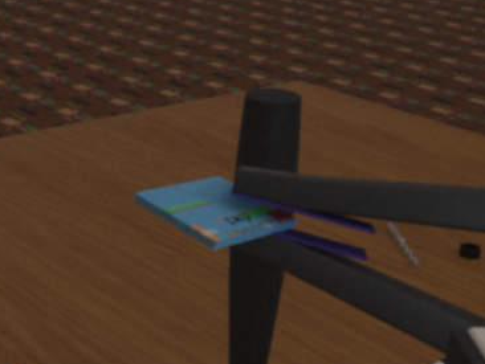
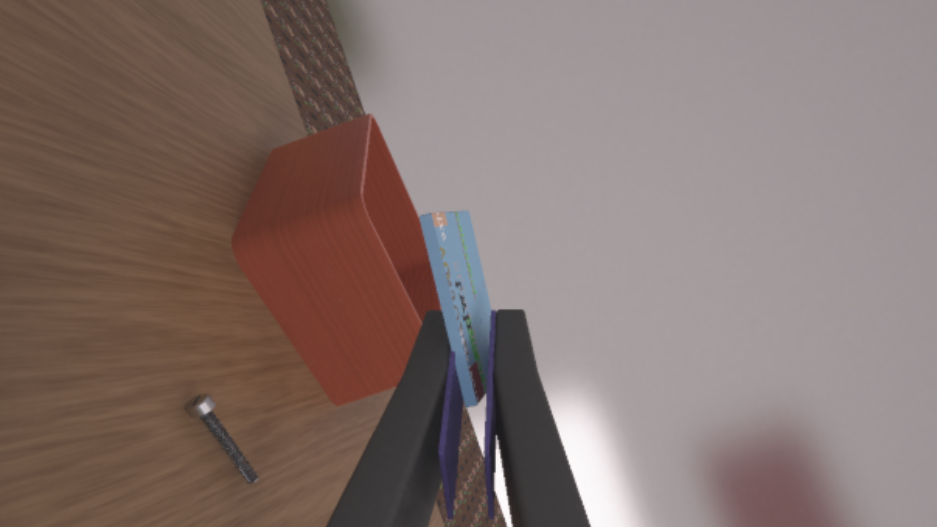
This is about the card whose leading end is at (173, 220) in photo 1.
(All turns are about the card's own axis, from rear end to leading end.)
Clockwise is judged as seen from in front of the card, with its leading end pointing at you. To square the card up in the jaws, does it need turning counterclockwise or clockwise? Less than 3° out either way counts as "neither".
Counterclockwise

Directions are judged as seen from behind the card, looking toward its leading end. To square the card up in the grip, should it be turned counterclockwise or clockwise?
Clockwise

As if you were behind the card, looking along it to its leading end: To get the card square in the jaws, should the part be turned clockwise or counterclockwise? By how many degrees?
9.8° clockwise

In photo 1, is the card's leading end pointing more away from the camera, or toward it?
Toward
